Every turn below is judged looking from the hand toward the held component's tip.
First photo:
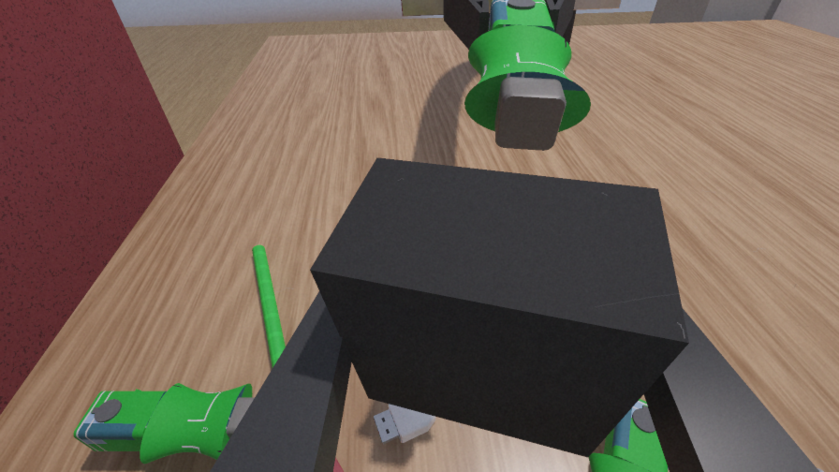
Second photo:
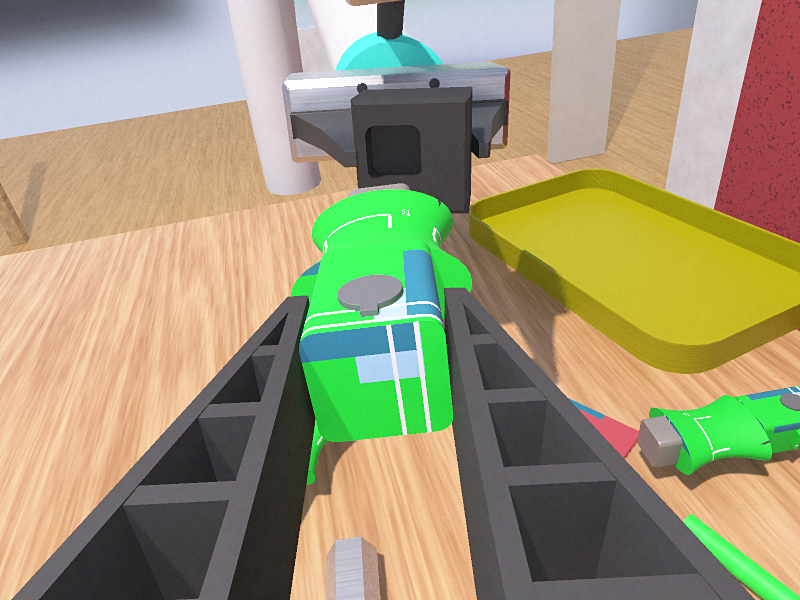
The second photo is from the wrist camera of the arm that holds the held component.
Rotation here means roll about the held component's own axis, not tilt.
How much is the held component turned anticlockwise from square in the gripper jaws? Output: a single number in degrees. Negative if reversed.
4.1

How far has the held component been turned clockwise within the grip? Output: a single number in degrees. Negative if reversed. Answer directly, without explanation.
-4.1
